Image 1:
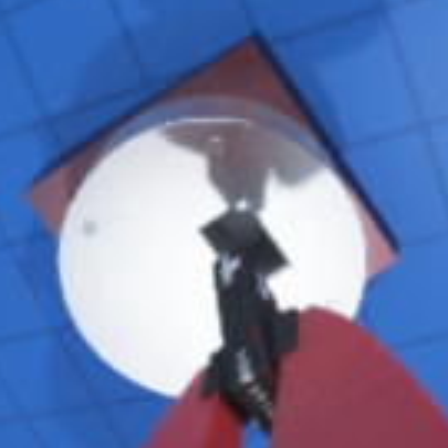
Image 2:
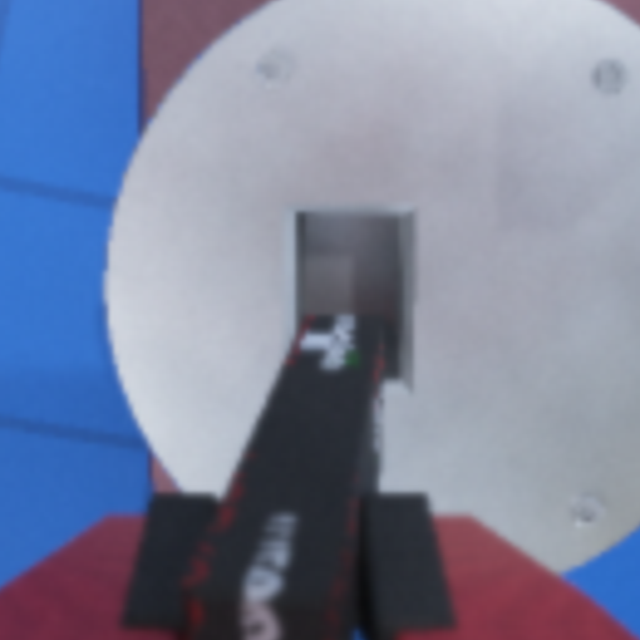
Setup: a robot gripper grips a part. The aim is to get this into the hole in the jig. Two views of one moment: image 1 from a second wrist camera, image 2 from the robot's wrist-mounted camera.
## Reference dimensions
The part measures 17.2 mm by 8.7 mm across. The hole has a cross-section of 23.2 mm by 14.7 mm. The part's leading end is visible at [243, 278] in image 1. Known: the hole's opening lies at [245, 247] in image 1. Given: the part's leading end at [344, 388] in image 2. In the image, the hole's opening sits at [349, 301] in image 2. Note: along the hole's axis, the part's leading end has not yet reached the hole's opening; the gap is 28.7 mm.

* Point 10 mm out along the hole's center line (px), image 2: [348, 319]
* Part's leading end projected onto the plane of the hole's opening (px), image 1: [239, 239]
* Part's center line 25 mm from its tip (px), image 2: [323, 470]
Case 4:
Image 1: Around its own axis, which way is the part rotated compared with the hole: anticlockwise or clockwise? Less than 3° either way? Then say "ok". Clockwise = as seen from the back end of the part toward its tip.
ok
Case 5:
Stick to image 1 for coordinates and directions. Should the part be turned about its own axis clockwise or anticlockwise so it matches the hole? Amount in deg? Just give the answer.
0°
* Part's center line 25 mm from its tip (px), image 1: [252, 318]
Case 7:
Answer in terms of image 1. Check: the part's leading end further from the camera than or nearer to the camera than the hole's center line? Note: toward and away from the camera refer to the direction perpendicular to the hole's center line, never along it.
Nearer
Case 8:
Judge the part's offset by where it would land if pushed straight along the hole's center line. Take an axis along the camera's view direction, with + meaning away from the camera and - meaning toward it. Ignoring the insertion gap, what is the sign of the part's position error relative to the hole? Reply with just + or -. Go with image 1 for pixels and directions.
-
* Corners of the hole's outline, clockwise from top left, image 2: [294, 214], [406, 215], [402, 385], [293, 383]
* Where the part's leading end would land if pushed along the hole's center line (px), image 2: [348, 323]
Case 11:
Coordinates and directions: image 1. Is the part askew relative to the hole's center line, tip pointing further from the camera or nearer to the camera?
Further
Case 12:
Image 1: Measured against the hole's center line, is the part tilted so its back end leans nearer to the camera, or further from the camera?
Nearer
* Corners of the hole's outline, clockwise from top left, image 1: [201, 230], [244, 202], [289, 264], [247, 290]
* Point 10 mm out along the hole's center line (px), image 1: [246, 260]
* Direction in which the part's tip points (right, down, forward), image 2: [0.12, -0.19, 0.97]
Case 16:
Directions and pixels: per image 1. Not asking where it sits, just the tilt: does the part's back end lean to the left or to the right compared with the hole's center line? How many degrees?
3° right
